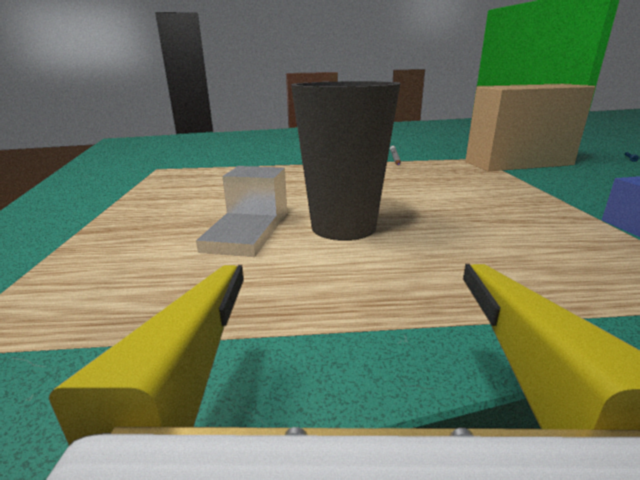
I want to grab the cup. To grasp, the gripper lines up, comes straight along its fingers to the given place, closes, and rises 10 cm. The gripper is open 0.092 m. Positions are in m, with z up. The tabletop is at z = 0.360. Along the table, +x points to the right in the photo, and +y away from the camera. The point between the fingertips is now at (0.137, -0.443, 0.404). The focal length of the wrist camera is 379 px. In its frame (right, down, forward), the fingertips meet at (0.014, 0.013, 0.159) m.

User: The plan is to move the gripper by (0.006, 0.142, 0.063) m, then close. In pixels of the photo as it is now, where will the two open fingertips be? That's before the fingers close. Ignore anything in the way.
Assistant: (281, 88) and (415, 86)

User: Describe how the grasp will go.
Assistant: It's held firmly, and lifts cleanly.
